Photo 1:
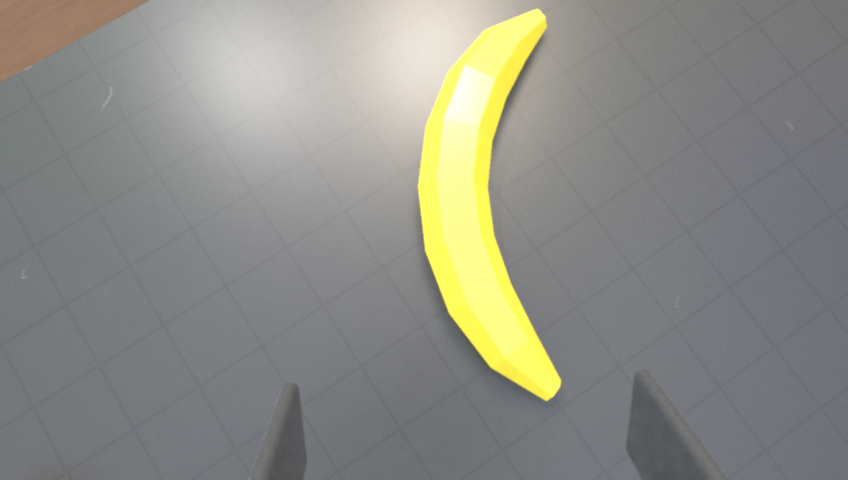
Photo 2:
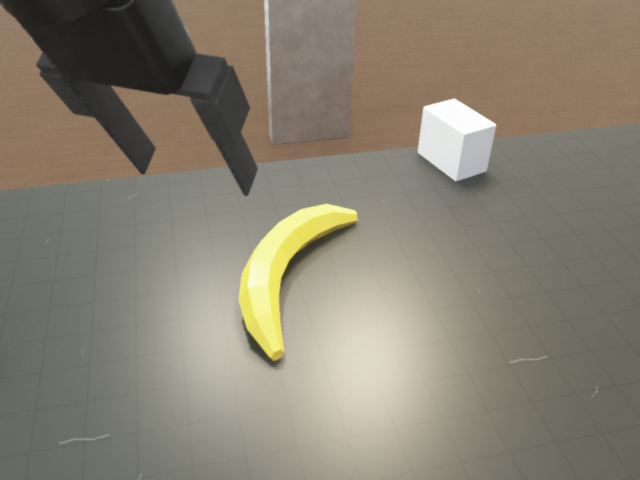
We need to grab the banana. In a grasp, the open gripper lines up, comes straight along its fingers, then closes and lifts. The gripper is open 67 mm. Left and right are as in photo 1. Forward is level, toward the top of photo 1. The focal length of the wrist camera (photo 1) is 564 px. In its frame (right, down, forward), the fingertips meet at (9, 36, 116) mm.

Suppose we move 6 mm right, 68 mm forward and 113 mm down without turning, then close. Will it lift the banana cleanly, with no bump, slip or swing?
No

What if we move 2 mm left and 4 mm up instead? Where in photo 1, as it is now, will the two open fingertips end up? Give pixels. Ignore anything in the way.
(291, 426) and (627, 413)
